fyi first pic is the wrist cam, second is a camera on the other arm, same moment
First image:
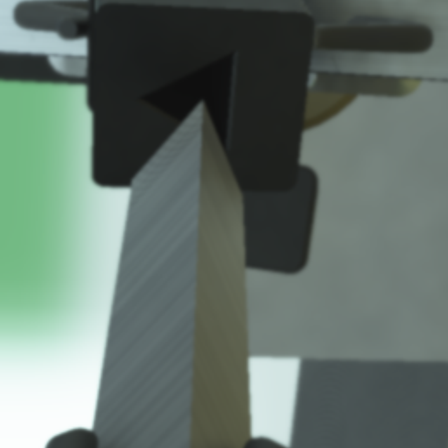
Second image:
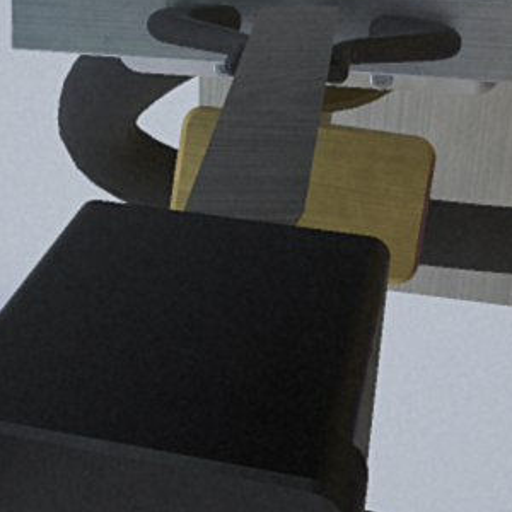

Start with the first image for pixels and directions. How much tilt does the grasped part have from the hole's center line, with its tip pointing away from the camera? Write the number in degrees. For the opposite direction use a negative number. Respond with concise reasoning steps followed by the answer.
Tip at x=192, y=157
50 mm back along its center line: x=179, y=401
If it were straight, that would be at x=230, y=393
The difference has a component of 0.2 px towards the camera
At about 9.17 px/mm, that's 0.2 / 9.17 = 0.0 mm
Its back end leans asin(0.0 / 50) = 0° that way
So: 0
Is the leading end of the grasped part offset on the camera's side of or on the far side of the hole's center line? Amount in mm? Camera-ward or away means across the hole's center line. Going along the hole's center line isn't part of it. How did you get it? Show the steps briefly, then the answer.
The first image: tip at x=192, y=157, hole at x=200, y=102
The second image: tip at x=244, y=244, hole at x=227, y=339
Let g be the gap along the axis, d the offset away from the first image's camera, and s the offset to the right in the first image
s ≈ -2.5 mm
In the first image it looks 6.9 mm out along the axis: 0.38 g + 0.93 d + 0.02 s = 6.9
In the second image it looks 11.3 mm out along the axis: 0.6 g + 0.8 d + 0.06 s = 11.3
Solving: g = 20.0 mm, d = -0.7 mm
So: 0.7 mm to the camera's side
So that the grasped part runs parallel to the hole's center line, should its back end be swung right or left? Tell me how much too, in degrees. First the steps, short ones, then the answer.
Tip at x=192, y=157
50 mm back along its center line: x=179, y=401
If it were straight, that would be at x=230, y=393
The difference has a component of 51.6 px left
At about 11.35 px/mm, that's 51.6 / 11.35 = 4.5 mm
Its back end leans asin(4.5 / 50) = 5° that way, so its tip points right
So: 5° right
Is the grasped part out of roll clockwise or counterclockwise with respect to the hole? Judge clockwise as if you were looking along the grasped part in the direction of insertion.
counterclockwise
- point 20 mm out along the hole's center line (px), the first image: x=212, y=158
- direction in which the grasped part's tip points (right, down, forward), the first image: [-0.03, -0.43, 0.90]
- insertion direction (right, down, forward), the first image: [-0.12, -0.41, 0.90]
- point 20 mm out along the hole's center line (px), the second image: x=265, y=246
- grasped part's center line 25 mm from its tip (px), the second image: x=267, y=155
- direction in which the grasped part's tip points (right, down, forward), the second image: [-0.16, 0.49, -0.86]
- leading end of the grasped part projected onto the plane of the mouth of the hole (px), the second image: x=203, y=335
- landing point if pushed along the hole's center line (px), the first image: x=183, y=101
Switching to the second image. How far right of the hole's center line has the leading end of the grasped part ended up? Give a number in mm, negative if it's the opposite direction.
-2.4
